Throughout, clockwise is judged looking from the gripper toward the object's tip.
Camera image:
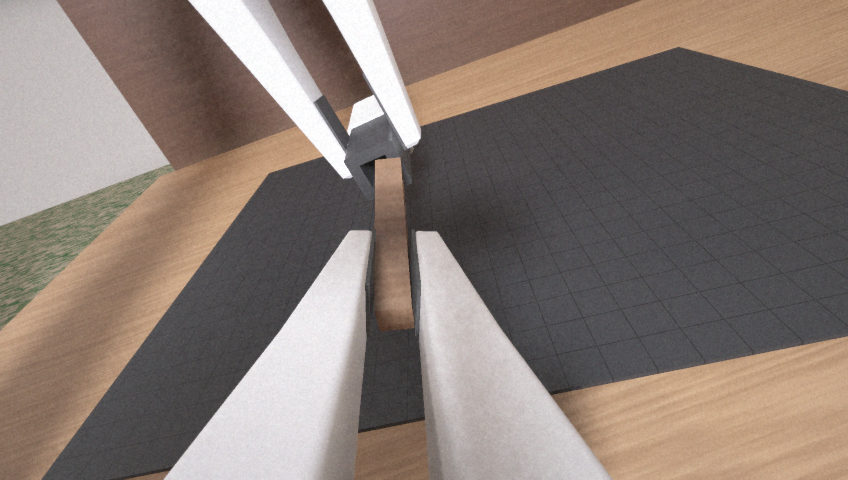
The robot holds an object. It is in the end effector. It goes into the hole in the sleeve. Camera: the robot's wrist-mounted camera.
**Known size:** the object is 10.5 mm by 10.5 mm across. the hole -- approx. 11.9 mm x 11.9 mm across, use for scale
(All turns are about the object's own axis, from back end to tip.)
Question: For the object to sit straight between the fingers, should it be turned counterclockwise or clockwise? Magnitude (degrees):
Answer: 7° clockwise
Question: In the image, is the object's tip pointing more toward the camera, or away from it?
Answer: away
